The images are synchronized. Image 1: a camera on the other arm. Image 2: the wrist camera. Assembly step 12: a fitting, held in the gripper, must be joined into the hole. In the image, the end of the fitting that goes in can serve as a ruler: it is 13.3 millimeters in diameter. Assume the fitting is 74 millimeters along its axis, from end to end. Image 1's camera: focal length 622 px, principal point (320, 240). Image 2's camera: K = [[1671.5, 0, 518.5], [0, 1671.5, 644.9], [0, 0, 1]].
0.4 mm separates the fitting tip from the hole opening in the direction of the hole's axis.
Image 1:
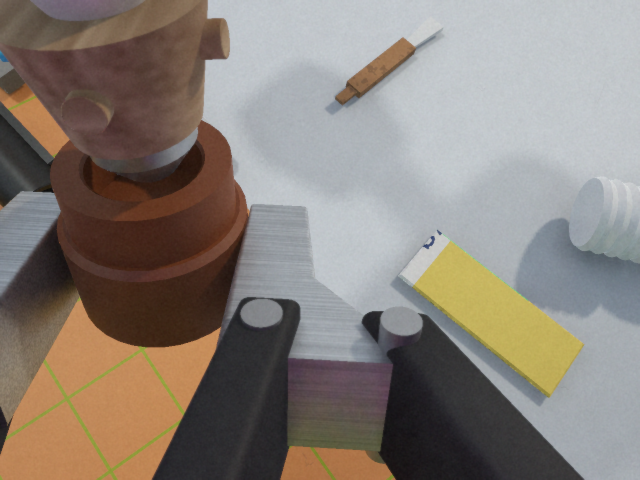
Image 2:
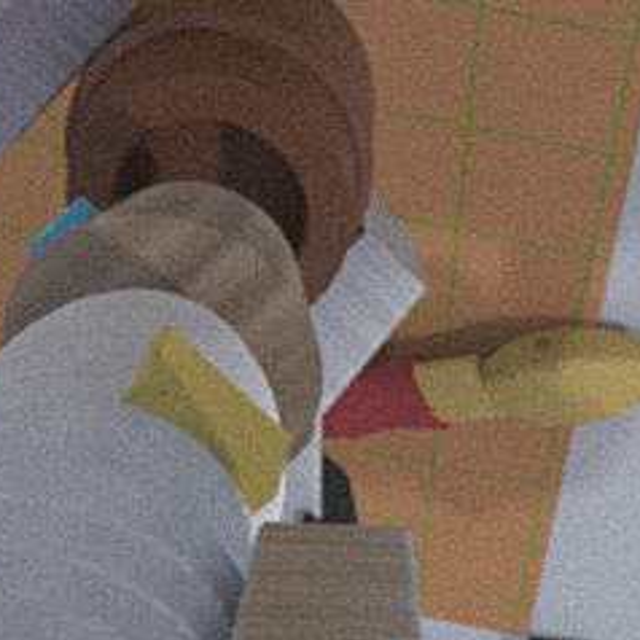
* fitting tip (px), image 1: (152, 166)
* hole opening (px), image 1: (142, 160)
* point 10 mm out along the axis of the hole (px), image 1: (128, 93)
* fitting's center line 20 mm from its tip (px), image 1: (104, 14)
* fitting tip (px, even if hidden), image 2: (212, 241)
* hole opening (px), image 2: (210, 212)
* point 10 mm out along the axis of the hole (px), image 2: (198, 272)
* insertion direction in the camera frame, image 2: [-0.05, -0.65, 0.76]
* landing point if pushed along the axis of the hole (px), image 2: (213, 239)
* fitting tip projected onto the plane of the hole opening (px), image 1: (153, 169)

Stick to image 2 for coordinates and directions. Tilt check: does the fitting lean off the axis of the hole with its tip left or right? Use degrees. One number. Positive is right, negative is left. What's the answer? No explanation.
4

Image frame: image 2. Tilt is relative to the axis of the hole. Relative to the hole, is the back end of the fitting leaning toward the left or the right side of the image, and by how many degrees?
Toward the left side, 4 degrees

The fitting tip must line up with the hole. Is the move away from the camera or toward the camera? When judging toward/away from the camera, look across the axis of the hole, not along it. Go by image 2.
toward

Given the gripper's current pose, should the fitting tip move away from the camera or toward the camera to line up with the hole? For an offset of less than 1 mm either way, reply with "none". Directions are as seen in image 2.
toward

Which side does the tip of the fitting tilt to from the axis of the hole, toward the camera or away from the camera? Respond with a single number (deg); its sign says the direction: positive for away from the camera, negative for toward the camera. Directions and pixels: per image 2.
3

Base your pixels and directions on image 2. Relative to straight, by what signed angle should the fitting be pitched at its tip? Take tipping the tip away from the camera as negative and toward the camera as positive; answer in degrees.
+3°
